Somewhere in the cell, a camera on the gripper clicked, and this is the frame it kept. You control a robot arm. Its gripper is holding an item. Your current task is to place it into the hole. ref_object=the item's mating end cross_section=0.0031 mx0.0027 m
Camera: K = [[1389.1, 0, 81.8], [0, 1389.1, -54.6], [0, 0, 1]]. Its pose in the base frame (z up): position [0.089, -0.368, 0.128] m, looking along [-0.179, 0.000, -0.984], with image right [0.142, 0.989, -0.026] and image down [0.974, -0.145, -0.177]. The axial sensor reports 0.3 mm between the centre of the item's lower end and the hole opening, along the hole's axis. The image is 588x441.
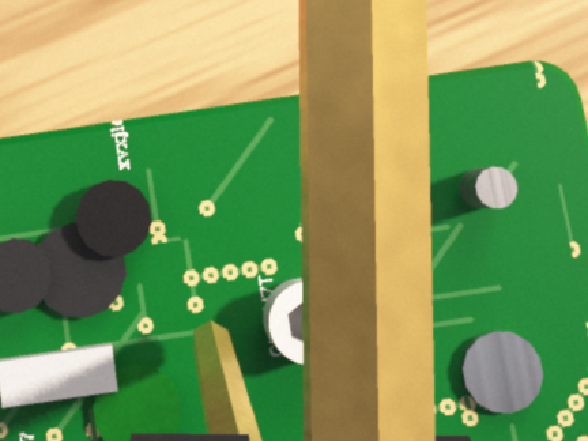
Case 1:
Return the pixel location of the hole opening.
(309, 323)
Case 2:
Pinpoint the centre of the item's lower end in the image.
(210, 339)
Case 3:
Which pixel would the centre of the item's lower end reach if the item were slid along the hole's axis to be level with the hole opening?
(210, 339)
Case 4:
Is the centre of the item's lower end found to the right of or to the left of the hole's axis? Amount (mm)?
left, 7.7 mm
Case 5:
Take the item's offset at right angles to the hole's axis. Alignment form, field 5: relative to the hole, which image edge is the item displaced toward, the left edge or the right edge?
Left edge
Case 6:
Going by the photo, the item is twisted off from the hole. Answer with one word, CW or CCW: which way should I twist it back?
CCW
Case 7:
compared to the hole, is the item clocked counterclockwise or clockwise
clockwise
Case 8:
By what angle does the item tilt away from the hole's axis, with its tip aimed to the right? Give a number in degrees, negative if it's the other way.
1
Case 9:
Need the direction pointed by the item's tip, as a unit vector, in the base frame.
[-0.09, 0.03, -1.00]
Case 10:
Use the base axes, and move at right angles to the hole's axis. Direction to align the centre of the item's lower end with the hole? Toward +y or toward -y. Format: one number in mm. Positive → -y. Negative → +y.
-7.8
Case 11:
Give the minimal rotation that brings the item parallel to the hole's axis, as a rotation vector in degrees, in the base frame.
[-2, -5, 0]
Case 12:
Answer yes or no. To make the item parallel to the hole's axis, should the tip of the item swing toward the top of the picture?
no
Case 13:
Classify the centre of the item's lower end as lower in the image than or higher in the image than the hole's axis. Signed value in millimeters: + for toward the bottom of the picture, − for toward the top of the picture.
1.2
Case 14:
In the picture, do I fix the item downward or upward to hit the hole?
Fix it upward in the picture.
